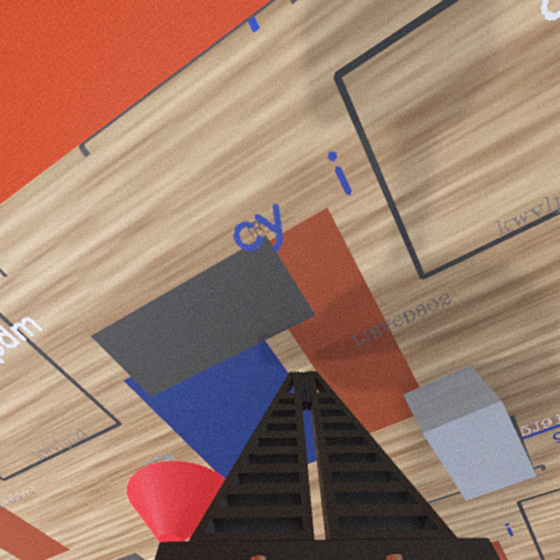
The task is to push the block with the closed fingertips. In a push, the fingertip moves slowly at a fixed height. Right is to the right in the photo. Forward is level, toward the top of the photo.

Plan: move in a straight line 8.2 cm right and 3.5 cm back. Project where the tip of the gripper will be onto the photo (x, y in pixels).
(449, 425)

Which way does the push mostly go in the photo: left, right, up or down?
right

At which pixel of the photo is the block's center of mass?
(468, 434)

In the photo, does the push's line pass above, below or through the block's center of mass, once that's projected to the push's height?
Through it

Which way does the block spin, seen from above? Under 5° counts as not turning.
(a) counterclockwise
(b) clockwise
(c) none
c
